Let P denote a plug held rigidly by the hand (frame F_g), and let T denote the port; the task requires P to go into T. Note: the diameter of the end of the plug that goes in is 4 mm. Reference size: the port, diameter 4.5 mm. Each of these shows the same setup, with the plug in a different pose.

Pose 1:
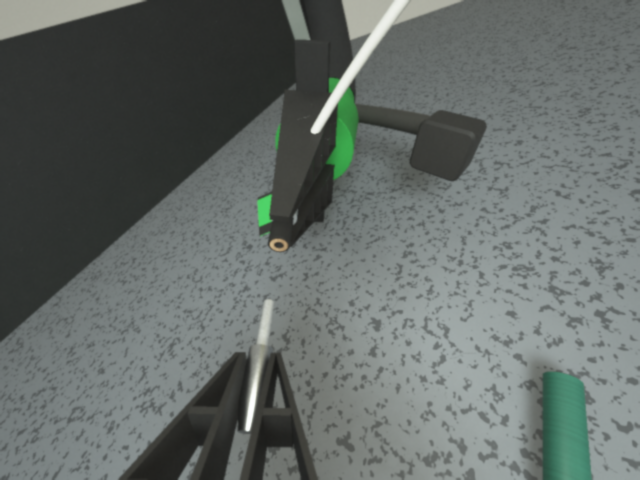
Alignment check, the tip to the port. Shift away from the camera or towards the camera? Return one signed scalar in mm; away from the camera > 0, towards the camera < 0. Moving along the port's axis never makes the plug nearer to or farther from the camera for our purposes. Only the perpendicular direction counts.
0.0
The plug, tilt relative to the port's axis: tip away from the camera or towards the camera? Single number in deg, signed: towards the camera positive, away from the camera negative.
0
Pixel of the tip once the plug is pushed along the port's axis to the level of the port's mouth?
(278, 245)
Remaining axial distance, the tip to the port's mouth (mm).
28.9 mm

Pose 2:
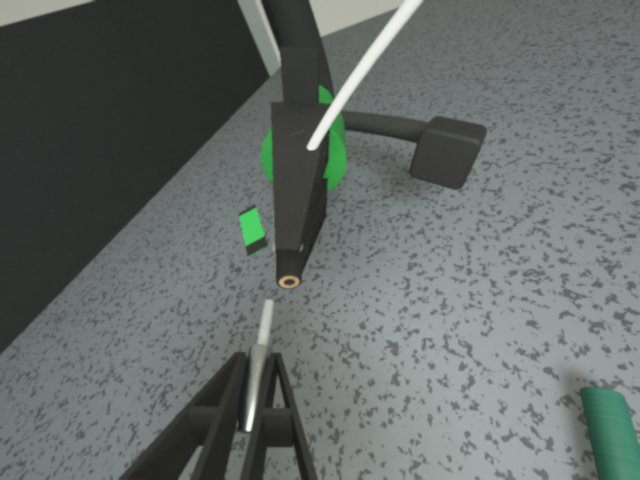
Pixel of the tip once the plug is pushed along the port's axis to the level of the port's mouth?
(269, 283)
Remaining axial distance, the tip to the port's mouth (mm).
7.8 mm

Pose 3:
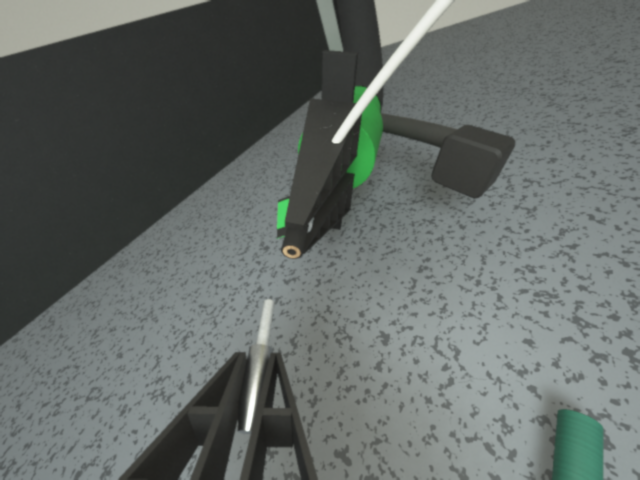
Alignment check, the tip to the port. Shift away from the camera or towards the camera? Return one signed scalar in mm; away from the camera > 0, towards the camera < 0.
2.5
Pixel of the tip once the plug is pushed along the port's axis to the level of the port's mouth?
(285, 246)
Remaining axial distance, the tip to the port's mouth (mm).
28.6 mm

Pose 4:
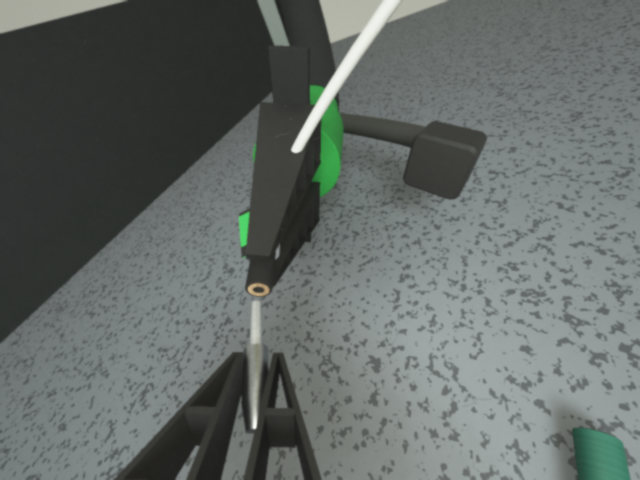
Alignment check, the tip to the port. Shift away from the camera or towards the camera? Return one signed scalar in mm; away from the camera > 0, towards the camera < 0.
-2.5
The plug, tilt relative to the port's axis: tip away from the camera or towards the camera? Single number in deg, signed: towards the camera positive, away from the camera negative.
-2
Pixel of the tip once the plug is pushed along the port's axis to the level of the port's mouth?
(257, 293)
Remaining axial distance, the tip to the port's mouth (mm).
3.9 mm

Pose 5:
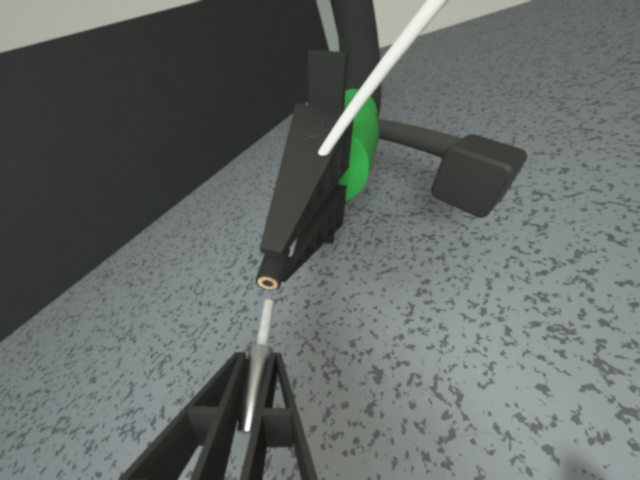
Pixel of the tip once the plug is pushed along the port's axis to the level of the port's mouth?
(274, 284)
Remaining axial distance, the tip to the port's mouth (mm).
7.8 mm

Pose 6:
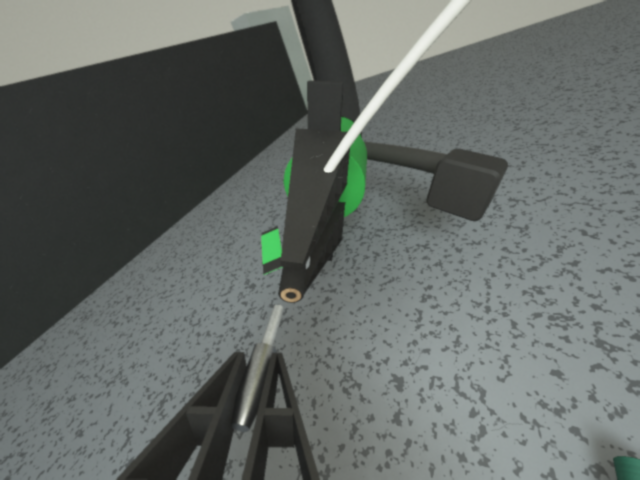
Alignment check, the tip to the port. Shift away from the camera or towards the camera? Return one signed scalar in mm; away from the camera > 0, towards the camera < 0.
-0.8
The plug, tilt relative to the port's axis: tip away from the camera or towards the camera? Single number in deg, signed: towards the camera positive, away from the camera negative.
-2
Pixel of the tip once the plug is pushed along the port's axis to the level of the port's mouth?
(281, 295)
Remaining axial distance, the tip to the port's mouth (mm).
5.6 mm

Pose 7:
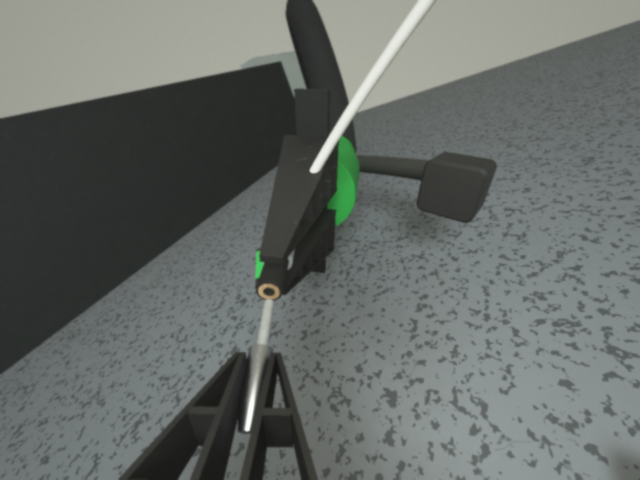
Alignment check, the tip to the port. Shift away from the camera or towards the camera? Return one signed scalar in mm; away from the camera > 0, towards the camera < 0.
-2.6
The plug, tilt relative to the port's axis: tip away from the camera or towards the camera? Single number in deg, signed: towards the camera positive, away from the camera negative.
12
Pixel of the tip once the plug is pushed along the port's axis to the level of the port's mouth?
(270, 297)
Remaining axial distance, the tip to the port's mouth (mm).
1.9 mm
